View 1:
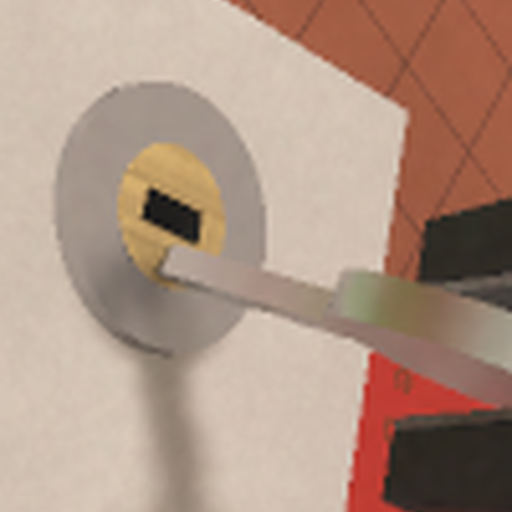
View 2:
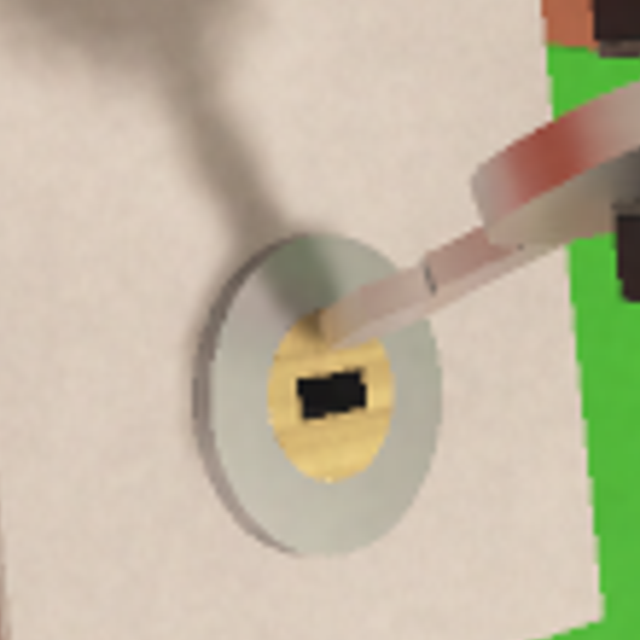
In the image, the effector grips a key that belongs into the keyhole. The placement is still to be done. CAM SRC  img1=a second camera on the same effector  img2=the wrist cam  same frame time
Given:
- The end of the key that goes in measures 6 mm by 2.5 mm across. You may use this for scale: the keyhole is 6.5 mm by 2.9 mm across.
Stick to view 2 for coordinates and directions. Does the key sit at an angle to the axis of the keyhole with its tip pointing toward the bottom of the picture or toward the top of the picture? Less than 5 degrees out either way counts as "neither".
Down

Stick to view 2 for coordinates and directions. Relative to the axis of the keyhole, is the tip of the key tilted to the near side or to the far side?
Far side

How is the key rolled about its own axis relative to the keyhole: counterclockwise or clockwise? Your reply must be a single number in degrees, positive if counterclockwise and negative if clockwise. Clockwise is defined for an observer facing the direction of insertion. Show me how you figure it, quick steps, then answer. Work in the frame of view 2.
Across its tip, its midline runs from [327, 317] to [337, 350]
Matched to the keyhole, that would run from [327, 317] to [337, 350]
So it's rolled about 0°
Final answer: 0

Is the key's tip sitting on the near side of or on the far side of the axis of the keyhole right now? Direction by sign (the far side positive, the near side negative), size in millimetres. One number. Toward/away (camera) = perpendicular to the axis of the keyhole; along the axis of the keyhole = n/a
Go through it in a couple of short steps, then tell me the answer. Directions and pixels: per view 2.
View 2: tip at [332, 334], keyhole at [331, 394]
View 1: tip at [168, 263], keyhole at [172, 216]
Let g be the gap along the axis, d the offset away from view 2's camera, and s the offset downward in view 2
s ≈ -4.2 mm
In view 2 it looks 0.0 mm out along the axis: 0.69 g + 0.72 d + 0.01 s = 0.0
In view 1 it looks -1.0 mm out along the axis: 0.7 g - 0.58 d + 0.41 s = -1.0
Solving: g = 0.6 mm, d = -0.5 mm
Final answer: -0.5
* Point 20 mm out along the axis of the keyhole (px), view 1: [357, 182]
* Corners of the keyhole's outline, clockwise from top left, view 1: [147, 184], [203, 213], [197, 246], [141, 218]
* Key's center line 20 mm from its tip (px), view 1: [342, 316]
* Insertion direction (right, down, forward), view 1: [-0.70, 0.09, 0.71]
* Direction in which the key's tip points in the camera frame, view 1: [-0.65, -0.22, 0.73]
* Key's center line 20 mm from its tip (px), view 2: [514, 237]
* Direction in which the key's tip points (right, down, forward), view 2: [-0.59, 0.39, 0.71]
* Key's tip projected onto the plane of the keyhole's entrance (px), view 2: [326, 334]
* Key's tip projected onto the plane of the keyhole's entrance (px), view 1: [163, 264]
